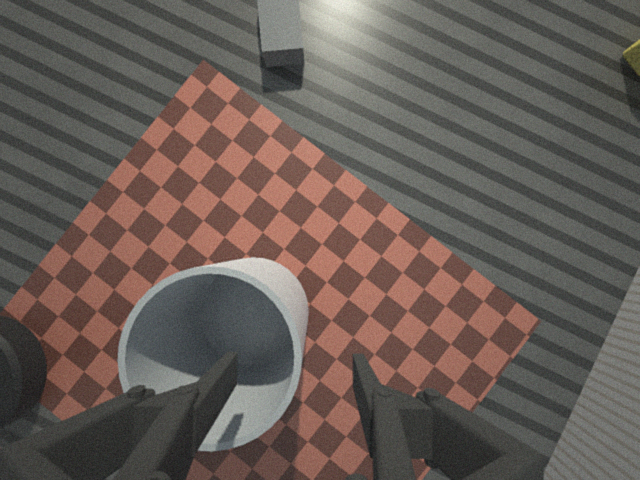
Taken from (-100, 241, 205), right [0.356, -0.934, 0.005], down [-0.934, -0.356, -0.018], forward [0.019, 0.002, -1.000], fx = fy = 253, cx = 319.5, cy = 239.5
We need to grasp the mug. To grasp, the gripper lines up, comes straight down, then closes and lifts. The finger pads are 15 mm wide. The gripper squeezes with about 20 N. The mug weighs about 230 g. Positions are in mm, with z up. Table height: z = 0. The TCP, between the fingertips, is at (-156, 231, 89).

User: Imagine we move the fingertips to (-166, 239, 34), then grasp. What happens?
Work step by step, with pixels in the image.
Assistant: Open fingertips: (248, 336) and (325, 337)
Their height above the table: 34 mm
Way in: clear.
The fingers overlap it by 48 mm from their tips.
Width at the pads: 8 mm
Once gripped, the pads press on it about 10° from head-on.
Weight: about 230 g
Center of mass: (235, 332), 45 mm horizontally from the middle of where it's gripped
The pads can hold that.
Answer: It's held firmly, and lifts cleanly.

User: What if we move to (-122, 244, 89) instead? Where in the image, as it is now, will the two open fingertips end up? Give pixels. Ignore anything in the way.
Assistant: (238, 288) and (353, 289)

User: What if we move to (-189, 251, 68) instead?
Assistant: (193, 392) and (290, 393)

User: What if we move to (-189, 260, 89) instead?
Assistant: (151, 414) and (267, 415)

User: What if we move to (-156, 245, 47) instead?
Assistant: (238, 327) and (322, 328)
